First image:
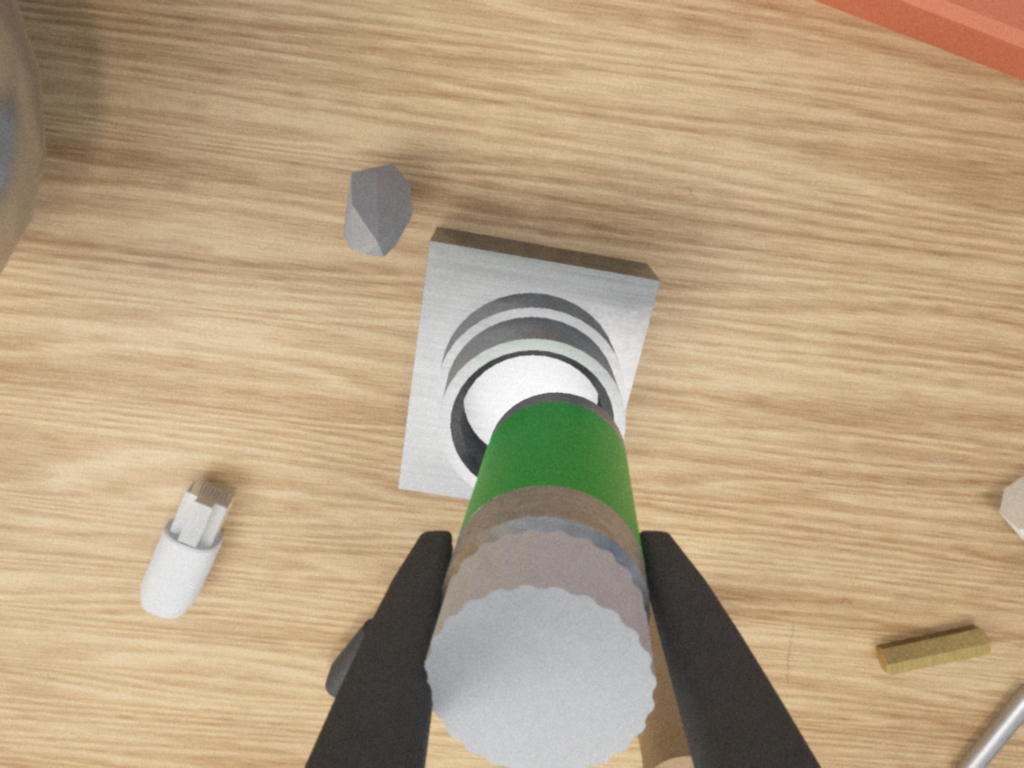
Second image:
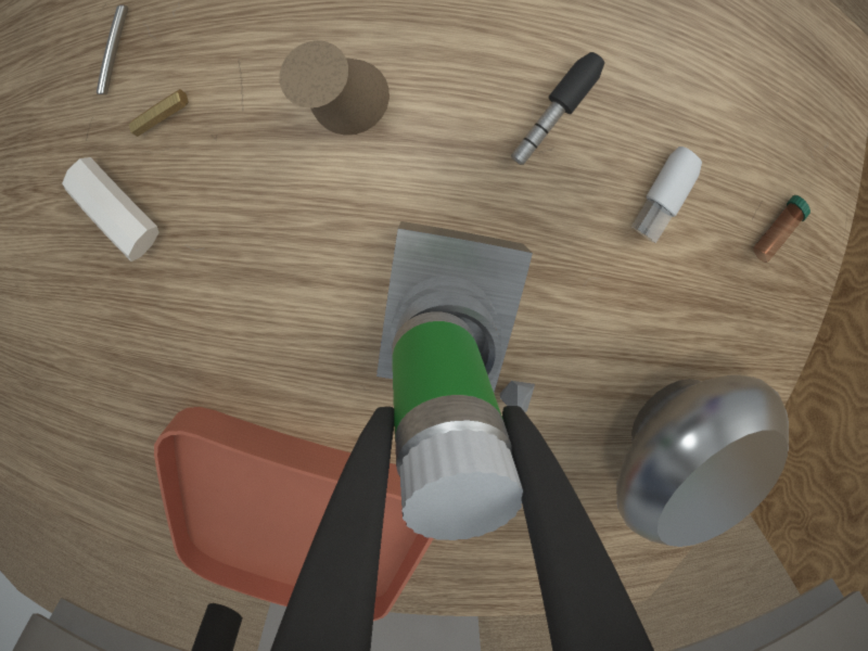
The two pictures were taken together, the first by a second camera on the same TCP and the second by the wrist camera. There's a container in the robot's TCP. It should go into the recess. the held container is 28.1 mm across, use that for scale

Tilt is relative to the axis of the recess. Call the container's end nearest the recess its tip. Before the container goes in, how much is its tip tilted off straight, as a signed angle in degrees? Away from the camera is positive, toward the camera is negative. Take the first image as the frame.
+6°
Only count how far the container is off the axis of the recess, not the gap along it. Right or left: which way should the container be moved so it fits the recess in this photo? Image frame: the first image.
left
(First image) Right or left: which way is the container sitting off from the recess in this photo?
right
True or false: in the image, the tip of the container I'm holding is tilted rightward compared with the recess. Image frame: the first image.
True
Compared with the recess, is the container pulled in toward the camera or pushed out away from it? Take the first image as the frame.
Pushed out
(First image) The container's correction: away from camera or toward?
Toward the camera.
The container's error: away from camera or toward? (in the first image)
Away from the camera.
